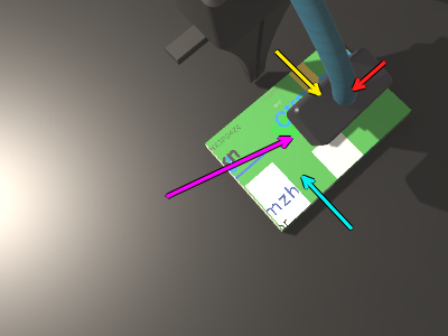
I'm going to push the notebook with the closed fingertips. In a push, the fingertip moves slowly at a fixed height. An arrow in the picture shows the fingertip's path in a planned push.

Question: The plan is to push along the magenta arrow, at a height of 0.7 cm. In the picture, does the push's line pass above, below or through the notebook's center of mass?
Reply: Through it

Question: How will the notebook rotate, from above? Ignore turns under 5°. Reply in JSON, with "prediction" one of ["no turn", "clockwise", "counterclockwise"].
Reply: {"prediction": "no turn"}
